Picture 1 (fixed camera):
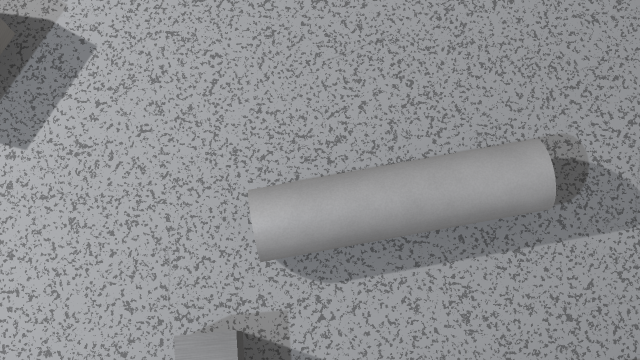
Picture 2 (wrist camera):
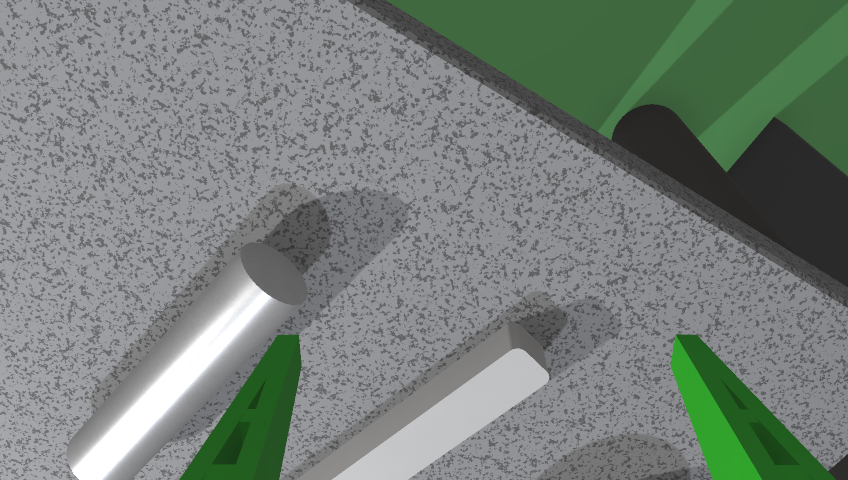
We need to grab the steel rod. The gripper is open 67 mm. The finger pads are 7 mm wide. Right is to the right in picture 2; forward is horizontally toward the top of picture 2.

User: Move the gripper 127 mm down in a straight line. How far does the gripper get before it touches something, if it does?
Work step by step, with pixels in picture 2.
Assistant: Path of the gripper's tip: (486, 350) to (461, 120)
Height above the table: 166 mm to 39 mm
Nothing is in the way.
Answer: All the way
